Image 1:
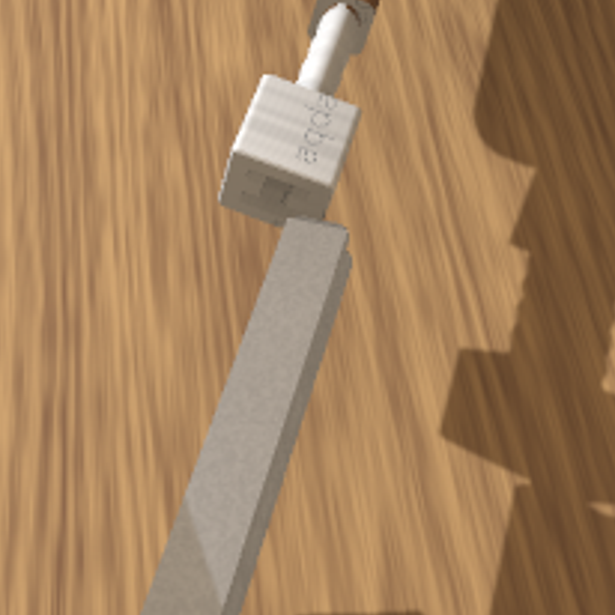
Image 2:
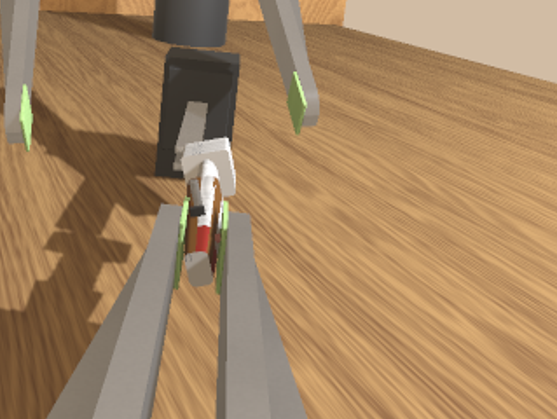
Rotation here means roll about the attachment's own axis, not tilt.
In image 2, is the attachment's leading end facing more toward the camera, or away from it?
away
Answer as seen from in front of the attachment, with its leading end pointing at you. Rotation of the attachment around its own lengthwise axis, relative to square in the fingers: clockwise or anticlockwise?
clockwise
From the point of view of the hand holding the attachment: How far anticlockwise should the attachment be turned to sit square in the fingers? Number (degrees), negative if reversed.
-17
